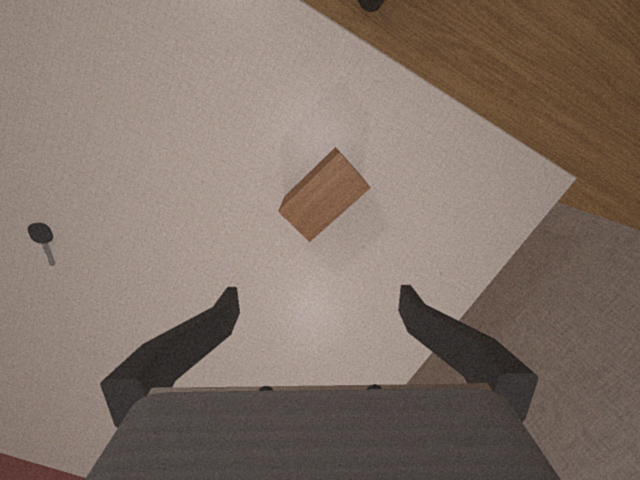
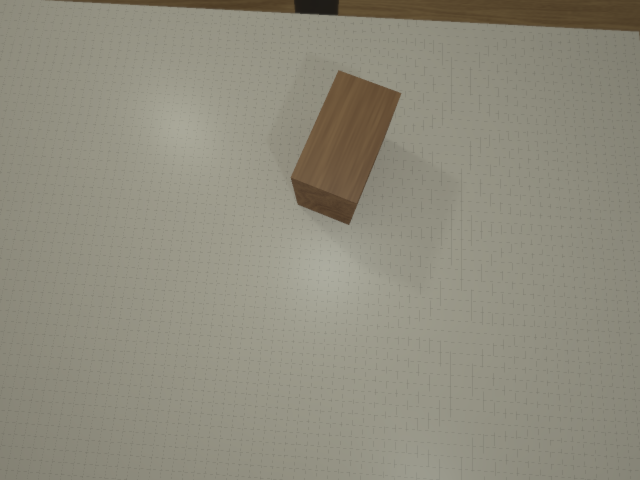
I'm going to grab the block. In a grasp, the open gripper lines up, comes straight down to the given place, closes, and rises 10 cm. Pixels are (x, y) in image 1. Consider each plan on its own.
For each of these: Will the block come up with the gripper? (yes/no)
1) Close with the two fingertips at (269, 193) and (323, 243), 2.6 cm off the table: yes
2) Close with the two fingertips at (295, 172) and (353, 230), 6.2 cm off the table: yes
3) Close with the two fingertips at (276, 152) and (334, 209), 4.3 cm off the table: no
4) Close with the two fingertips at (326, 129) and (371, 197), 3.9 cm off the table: yes
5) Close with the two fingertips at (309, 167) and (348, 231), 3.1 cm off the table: yes
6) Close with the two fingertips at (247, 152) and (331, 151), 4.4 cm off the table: no
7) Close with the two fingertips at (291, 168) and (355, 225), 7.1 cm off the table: no
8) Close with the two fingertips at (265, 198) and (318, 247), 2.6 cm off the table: no
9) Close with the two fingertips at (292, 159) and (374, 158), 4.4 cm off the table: no
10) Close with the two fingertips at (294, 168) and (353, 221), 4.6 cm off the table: yes
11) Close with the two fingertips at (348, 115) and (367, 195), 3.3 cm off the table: no
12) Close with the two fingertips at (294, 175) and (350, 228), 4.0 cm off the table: yes
